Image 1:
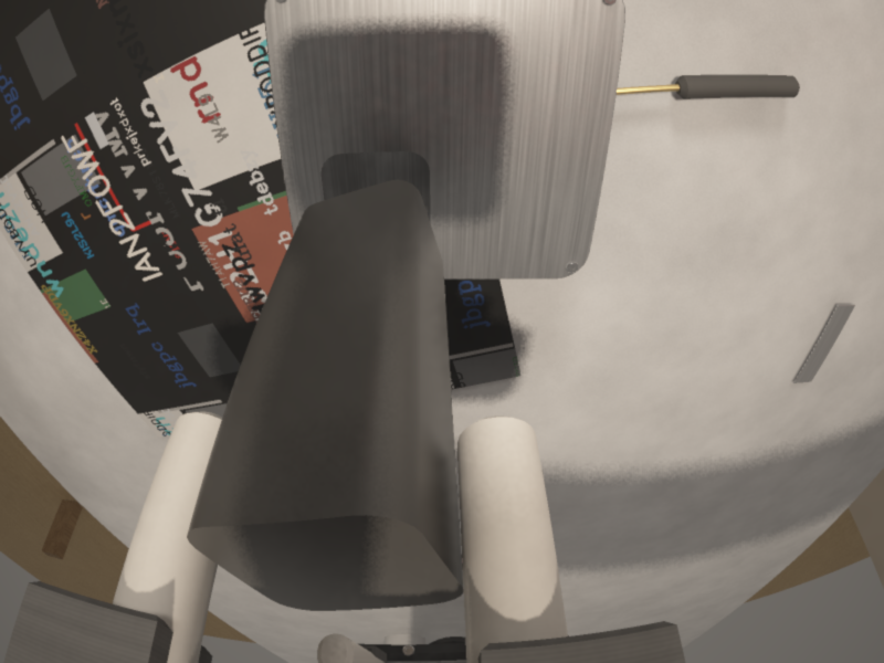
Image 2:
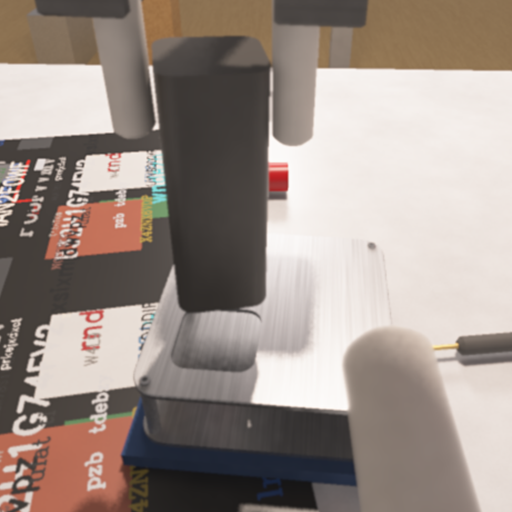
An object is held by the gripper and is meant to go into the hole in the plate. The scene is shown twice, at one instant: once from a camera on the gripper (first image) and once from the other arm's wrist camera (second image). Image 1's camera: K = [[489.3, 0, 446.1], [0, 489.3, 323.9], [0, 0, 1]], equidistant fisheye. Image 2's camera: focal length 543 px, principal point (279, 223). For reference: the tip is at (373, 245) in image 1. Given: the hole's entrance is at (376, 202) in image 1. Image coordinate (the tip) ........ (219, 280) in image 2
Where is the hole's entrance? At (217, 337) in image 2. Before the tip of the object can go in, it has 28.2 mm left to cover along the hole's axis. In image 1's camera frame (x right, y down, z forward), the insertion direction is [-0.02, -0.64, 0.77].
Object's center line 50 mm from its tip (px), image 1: (350, 398)
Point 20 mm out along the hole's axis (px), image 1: (369, 234)
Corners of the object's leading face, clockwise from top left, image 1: (293, 210), (414, 173), (448, 279), (339, 306)
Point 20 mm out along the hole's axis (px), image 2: (214, 299)
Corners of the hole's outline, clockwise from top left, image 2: (186, 305), (263, 310), (253, 373), (166, 367)
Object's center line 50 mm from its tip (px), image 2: (214, 156)
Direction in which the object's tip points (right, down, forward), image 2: [-0.03, 0.81, 0.59]
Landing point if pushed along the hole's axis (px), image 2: (223, 334)
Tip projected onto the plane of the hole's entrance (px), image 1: (383, 197)
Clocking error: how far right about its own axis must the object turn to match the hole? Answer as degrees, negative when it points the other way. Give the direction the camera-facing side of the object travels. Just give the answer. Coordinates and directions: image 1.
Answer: 15
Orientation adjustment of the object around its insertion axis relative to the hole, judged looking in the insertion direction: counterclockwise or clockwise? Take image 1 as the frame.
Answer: clockwise
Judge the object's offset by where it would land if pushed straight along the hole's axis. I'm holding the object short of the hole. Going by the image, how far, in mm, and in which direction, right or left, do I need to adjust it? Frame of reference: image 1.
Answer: 2 mm, left
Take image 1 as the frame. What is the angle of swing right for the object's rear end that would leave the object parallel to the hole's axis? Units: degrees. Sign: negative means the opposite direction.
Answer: -1
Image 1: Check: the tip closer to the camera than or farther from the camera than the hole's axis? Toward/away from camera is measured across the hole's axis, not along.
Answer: Closer
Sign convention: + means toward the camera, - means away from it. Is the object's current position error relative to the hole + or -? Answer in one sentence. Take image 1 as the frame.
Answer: The error is +.
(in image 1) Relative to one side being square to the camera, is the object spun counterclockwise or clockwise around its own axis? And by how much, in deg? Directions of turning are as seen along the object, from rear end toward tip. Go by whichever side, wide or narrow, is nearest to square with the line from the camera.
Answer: Counterclockwise, 28°
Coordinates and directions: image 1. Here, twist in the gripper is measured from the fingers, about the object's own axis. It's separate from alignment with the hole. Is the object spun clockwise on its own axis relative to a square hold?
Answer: No
